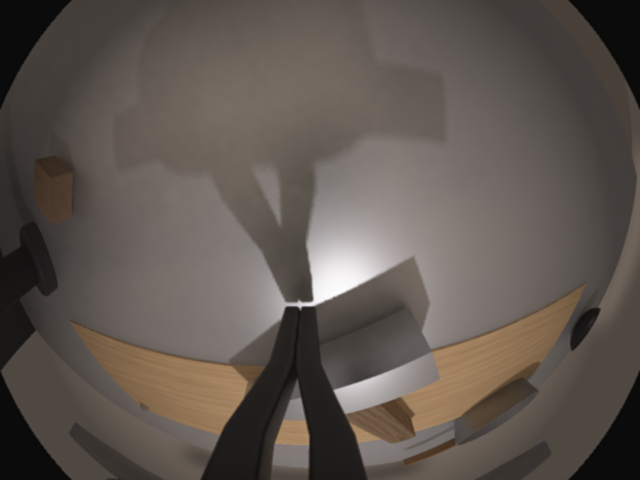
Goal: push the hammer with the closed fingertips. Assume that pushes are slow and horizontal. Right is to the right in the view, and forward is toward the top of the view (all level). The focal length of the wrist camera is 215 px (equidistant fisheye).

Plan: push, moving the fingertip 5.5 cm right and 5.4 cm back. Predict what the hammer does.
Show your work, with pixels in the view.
The push goes from (301, 317) to (394, 374).
In the view, it goes mostly right.
The center of mass is at (344, 383). Projected to the push's height, it's at (343, 373).
The push's line passes above the center of mass.
Pushing right, above the center of mass, turns it clockwise.
Answer: It slides, and turns clockwise by about 40° (seen from above).
